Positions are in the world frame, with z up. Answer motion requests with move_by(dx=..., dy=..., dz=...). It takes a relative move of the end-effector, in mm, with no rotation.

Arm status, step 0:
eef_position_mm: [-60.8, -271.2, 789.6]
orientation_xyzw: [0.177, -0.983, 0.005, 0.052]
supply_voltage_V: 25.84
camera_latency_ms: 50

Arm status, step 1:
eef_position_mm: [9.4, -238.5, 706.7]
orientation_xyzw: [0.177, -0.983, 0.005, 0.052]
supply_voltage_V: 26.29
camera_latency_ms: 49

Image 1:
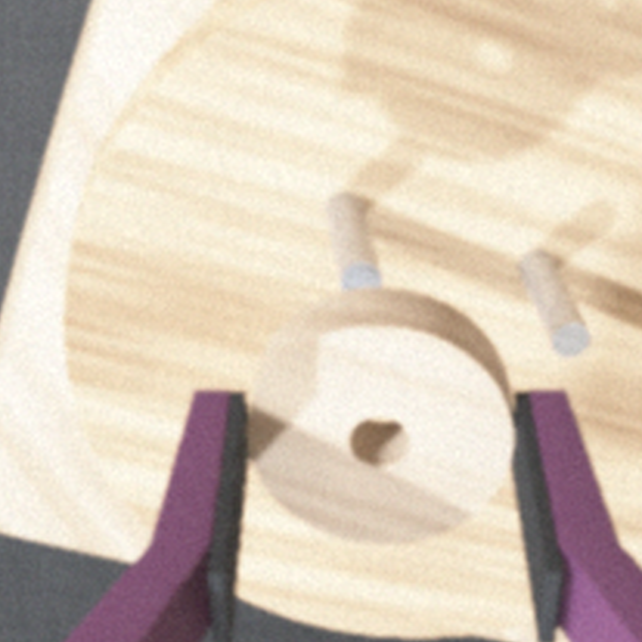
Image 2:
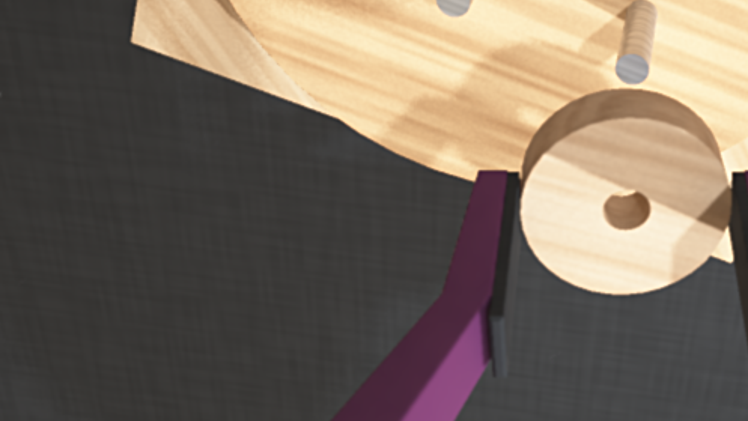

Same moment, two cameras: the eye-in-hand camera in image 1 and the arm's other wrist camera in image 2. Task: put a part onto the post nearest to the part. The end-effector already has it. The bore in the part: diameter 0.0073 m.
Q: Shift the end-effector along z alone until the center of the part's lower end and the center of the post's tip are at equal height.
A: move_by(dx=0.0, dy=0.0, dz=-33.1)
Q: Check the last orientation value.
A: [0.177, -0.983, 0.005, 0.052]
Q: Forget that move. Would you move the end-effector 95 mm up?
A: move_by(dx=0.0, dy=0.0, dz=95.0)
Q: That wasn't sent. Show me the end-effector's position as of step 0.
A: [-60.8, -271.2, 789.6]
